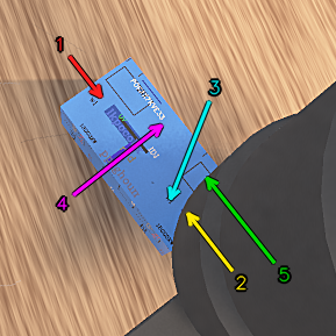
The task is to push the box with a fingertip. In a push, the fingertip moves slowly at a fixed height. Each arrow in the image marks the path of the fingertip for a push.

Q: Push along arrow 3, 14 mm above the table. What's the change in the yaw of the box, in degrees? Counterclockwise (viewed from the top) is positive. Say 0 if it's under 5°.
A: -33

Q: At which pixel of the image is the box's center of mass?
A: (146, 157)

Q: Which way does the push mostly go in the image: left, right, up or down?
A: down

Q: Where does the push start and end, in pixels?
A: From (209, 102) to (170, 198)
